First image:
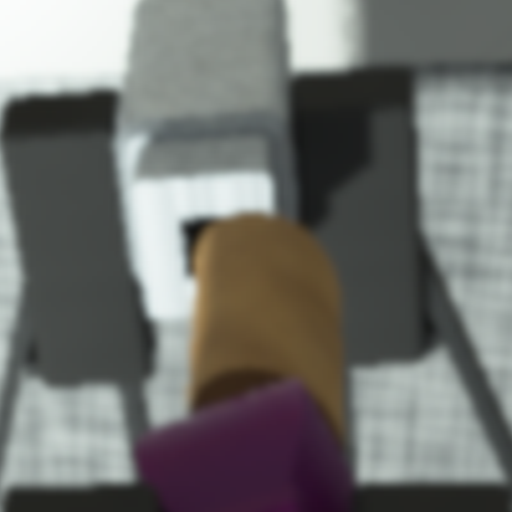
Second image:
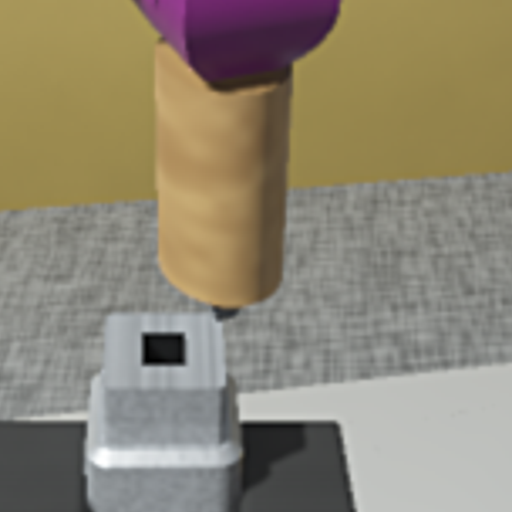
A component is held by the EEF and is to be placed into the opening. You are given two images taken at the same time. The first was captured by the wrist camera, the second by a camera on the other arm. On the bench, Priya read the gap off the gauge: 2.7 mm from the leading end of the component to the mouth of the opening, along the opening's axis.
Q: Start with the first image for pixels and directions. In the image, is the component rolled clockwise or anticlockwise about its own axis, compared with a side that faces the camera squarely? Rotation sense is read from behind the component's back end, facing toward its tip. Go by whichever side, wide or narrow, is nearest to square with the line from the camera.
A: Anticlockwise

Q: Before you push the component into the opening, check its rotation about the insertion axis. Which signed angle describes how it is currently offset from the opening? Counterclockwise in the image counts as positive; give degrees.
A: +20°

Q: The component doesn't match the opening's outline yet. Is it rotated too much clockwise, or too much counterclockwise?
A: It's rotated too much counterclockwise.

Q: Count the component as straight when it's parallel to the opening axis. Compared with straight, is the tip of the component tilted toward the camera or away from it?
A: The tip is tilted 4° toward the camera.

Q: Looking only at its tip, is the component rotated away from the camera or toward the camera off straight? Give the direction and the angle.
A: Toward the camera, 4°

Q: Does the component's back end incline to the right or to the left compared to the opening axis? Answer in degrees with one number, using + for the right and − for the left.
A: 0

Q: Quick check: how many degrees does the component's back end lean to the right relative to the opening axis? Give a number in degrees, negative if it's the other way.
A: 0

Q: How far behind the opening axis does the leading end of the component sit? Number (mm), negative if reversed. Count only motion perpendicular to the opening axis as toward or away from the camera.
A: -1.9

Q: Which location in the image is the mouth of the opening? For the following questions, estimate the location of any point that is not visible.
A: (207, 247)

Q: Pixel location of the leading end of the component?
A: (268, 245)

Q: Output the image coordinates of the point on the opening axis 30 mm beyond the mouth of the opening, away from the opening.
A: (196, 499)

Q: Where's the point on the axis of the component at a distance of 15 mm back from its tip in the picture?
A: (267, 375)

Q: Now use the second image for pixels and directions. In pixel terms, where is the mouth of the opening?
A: (163, 349)

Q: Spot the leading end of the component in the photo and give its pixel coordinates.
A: (219, 313)

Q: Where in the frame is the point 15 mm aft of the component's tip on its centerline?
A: (221, 146)

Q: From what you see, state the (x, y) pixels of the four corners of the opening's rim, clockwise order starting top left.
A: (141, 332), (185, 332), (186, 366), (140, 366)

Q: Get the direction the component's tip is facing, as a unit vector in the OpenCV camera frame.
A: [0.01, 0.76, 0.65]

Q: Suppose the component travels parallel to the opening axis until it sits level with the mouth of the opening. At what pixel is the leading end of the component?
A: (218, 340)

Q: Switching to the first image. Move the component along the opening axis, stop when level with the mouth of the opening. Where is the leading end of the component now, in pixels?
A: (268, 226)
